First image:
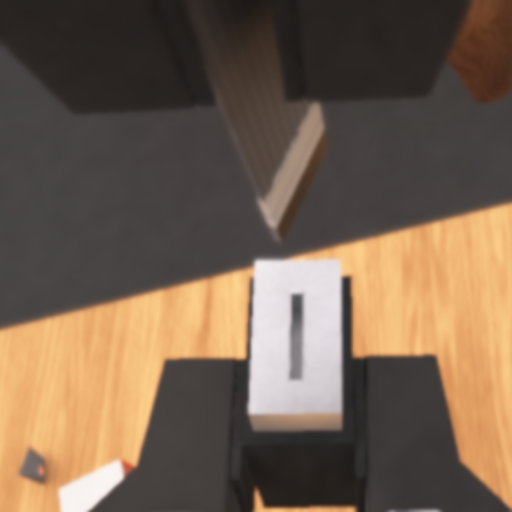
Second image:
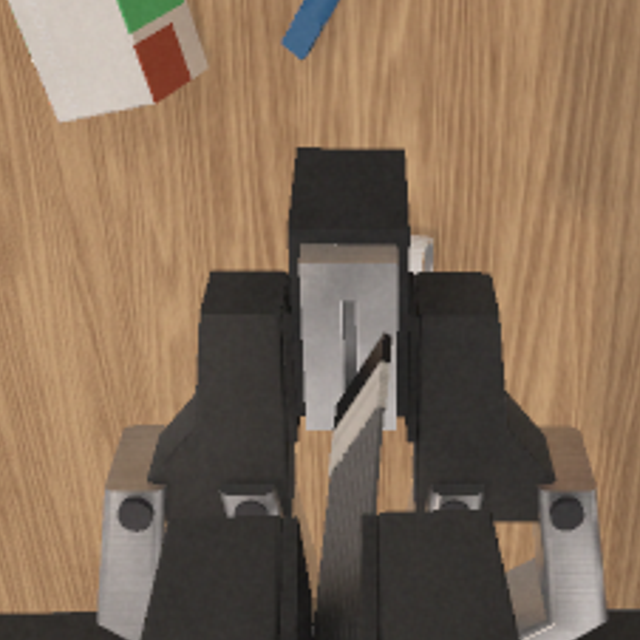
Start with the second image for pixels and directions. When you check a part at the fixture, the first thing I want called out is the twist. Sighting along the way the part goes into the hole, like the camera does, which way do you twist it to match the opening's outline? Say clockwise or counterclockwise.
counterclockwise
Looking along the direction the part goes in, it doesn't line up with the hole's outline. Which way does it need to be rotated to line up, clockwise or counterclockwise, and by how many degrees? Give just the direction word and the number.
counterclockwise 26
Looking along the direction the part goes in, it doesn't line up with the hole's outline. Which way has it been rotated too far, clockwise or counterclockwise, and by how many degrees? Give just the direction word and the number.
clockwise 26
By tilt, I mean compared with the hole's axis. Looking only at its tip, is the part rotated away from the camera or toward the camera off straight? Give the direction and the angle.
Toward the camera, 15°
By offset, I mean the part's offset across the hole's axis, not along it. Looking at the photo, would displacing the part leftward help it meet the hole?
Yes
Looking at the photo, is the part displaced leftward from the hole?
No
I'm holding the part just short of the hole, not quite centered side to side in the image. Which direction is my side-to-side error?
Rightward.
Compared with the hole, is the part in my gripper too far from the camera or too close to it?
It's too close to the camera.
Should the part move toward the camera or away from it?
away
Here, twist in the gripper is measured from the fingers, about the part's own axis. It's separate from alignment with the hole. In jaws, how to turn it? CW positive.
-28°
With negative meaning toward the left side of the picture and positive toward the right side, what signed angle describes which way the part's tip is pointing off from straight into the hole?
+4°
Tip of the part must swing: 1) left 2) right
1
